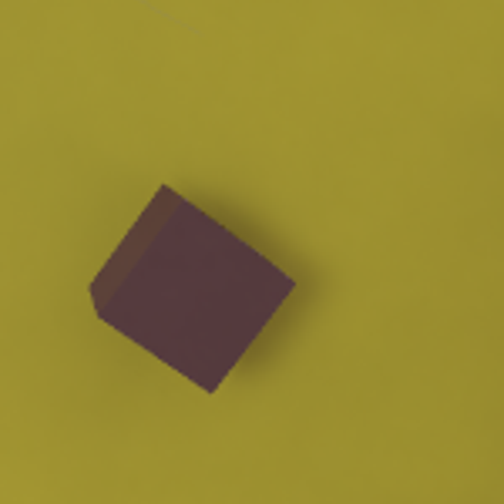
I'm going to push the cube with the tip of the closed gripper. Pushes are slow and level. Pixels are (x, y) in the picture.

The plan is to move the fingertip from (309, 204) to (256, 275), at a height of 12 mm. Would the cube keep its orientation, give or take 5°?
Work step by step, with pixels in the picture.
In the picture, it goes mostly down.
The center of mass is at (187, 284). Projected to the push's height, it's at (184, 280).
The push's line passes right of the center of mass.
Pushing down, right of the center of mass, turns it clockwise.
Answer: No.
